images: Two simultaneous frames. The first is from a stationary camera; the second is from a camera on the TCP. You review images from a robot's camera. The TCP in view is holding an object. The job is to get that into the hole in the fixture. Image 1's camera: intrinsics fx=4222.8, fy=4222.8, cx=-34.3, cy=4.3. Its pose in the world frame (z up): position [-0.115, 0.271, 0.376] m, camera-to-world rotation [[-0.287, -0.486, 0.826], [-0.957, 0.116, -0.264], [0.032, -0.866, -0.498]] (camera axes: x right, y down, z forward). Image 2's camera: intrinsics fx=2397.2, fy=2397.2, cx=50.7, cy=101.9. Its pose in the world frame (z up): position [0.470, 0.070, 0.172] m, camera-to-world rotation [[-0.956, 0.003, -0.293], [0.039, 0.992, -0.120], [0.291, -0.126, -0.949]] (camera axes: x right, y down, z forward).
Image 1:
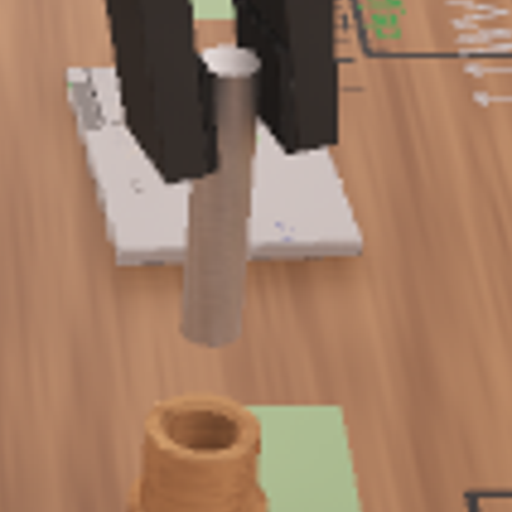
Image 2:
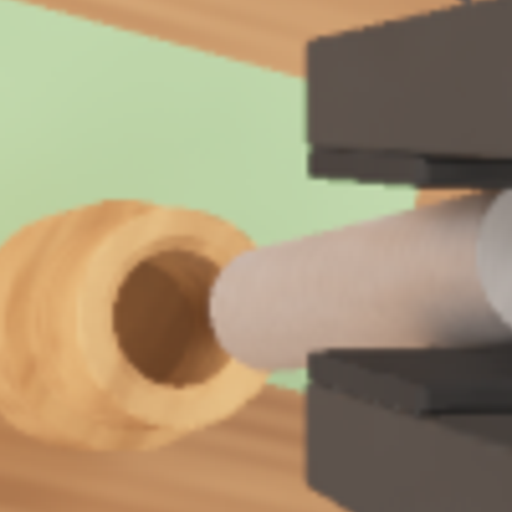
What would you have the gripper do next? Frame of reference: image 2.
Tilt the object's back end 2° away from the camera, pivoting on its tip. Then push it straight in.
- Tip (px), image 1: (210,330)
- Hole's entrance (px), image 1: (203,425)
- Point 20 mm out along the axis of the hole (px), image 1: (210,322)
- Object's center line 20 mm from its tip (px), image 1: (218,221)
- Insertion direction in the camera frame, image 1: [-0.03, 0.87, 0.50]
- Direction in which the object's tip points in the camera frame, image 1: [-0.04, 0.89, 0.46]
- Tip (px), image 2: (269,309)
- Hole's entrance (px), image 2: (182,317)
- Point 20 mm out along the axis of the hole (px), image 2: (272,307)
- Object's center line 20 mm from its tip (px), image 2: (368,291)
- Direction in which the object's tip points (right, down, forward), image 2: [-0.25, 0.14, 0.96]
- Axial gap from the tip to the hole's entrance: 18.6 mm
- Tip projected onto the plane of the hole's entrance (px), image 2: (186,319)
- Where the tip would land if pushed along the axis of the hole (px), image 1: (203,427)
